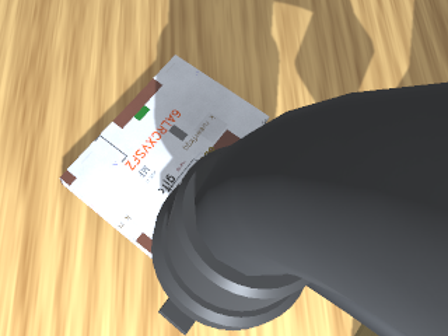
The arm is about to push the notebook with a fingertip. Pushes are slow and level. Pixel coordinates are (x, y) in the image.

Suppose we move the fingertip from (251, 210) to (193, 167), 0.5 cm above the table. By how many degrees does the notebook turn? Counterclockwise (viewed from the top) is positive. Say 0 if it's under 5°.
0
